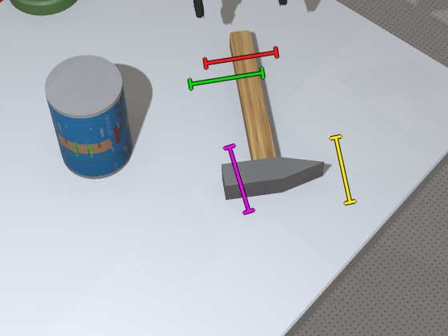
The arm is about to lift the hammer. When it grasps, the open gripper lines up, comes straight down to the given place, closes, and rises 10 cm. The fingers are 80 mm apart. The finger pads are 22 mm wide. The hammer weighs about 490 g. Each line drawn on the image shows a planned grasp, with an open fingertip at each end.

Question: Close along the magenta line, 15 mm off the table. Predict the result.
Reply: It's held firmly, and lifts cleanly.
